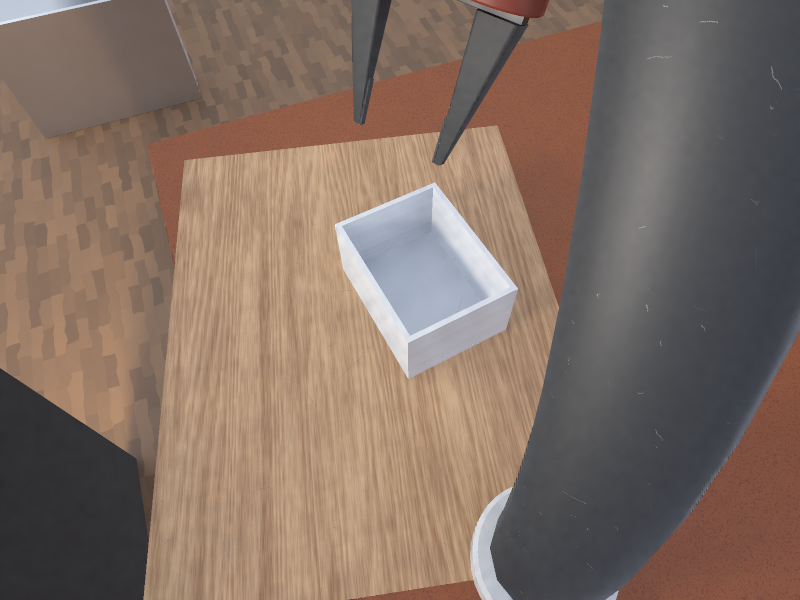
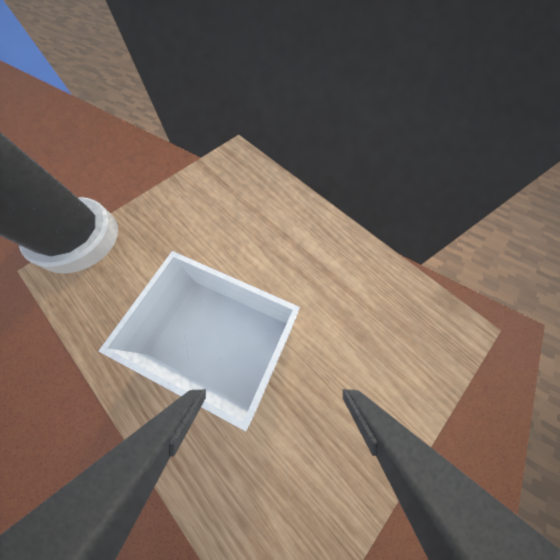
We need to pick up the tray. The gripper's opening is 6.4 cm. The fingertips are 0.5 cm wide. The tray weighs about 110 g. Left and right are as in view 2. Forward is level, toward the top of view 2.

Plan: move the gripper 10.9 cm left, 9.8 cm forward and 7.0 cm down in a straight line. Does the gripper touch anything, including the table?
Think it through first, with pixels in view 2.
Path of the gripper's tip: [274, 393] to [155, 267]
Height above the table: 11.1 cm to 4.1 cm
After 13.9 cm, a finger hits the tray at [211, 275].
Answer: Yes.
